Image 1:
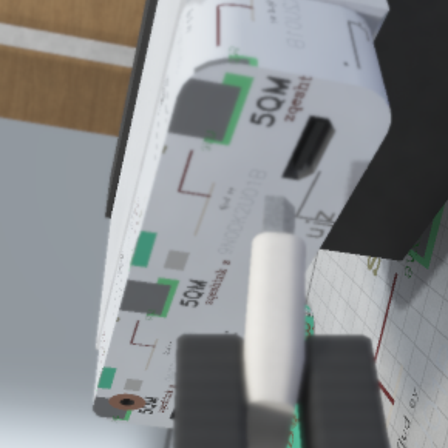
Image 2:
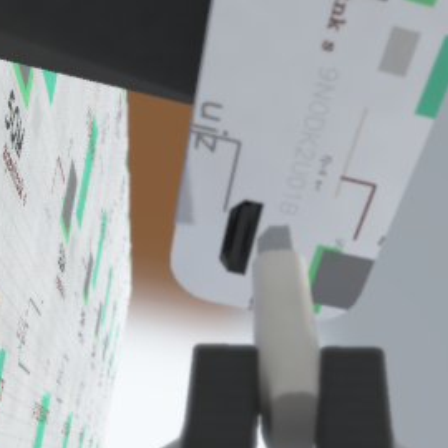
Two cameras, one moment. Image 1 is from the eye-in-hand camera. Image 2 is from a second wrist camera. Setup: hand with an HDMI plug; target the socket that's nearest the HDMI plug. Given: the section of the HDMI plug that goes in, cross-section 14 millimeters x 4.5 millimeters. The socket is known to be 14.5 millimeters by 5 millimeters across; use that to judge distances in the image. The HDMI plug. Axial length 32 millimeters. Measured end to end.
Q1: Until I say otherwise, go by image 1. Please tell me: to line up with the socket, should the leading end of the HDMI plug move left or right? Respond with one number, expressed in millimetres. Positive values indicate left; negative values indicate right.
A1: -6.2

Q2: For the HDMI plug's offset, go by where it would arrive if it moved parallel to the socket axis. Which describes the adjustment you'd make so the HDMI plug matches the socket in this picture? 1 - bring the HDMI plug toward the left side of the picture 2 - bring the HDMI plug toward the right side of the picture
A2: 2
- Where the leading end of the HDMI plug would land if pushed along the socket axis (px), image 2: [274, 216]
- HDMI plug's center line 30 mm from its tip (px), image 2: [291, 419]
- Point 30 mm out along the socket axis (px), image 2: [228, 369]
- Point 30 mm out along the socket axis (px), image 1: [331, 313]
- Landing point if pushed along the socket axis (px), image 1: [272, 168]
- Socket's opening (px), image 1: [309, 150]

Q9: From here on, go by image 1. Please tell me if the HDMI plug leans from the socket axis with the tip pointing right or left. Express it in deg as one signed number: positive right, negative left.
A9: 6

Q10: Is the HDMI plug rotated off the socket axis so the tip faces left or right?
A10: Right

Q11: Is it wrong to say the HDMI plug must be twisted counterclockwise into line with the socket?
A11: Yes

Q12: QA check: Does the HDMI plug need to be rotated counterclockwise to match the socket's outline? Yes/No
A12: No
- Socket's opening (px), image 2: [239, 237]
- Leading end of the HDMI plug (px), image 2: [272, 264]
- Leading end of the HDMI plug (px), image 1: [277, 226]

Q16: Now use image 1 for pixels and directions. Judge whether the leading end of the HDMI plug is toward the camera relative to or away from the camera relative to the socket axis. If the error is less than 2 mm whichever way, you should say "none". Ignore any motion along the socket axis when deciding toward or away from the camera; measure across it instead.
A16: Away
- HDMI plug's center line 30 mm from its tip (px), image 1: [268, 412]

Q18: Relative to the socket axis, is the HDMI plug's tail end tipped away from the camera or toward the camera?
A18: Toward

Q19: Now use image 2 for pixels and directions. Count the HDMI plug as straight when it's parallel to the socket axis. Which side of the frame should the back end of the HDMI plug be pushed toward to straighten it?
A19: Left
